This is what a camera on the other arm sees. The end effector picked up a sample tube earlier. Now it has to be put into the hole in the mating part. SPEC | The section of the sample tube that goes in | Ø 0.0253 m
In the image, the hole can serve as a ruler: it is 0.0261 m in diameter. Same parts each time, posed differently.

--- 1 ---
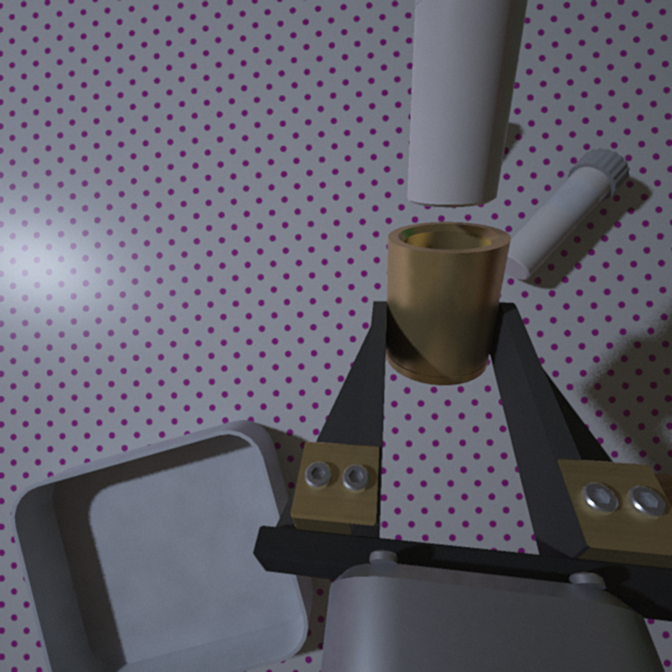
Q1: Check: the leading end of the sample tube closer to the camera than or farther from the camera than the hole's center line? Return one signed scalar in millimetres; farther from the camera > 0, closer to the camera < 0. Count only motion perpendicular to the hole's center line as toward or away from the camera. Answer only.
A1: 0.0

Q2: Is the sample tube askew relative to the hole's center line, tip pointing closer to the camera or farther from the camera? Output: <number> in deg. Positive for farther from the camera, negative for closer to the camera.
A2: 0

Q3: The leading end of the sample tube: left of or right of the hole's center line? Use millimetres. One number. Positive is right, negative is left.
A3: 0.0

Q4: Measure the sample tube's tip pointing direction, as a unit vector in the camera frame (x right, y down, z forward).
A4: [0.06, 0.86, 0.50]

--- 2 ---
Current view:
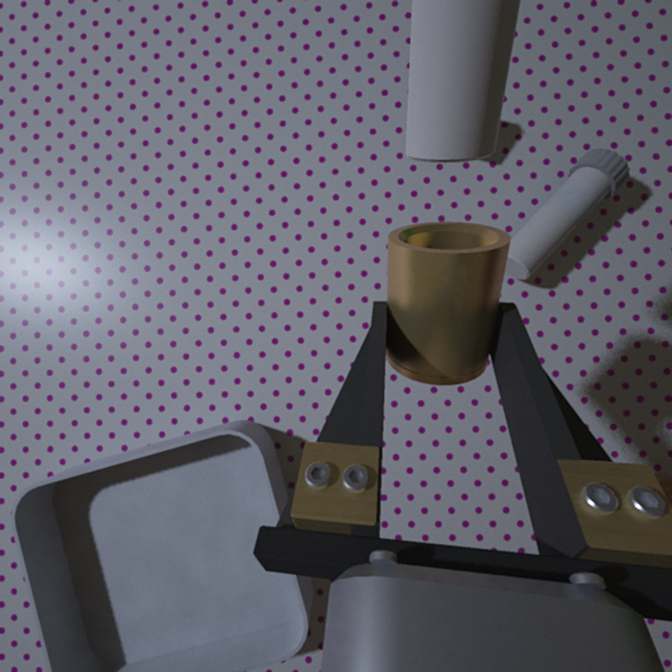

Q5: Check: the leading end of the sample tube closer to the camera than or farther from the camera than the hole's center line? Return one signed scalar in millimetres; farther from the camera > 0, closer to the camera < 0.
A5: +6.5

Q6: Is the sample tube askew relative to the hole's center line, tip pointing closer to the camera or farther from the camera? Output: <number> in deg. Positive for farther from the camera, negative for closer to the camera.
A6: +5

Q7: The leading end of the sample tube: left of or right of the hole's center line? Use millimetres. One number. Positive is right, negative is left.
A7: -1.7

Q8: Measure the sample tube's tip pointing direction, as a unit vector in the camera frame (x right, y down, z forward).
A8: [0.06, 0.82, 0.57]
